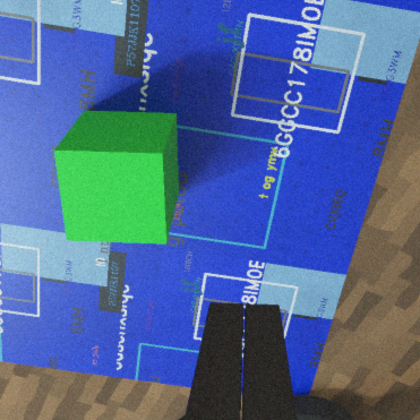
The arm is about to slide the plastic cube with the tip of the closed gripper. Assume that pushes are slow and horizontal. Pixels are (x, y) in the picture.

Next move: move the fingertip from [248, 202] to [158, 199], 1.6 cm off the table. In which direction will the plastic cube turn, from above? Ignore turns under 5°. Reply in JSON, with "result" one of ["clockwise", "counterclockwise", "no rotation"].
{"result": "clockwise"}
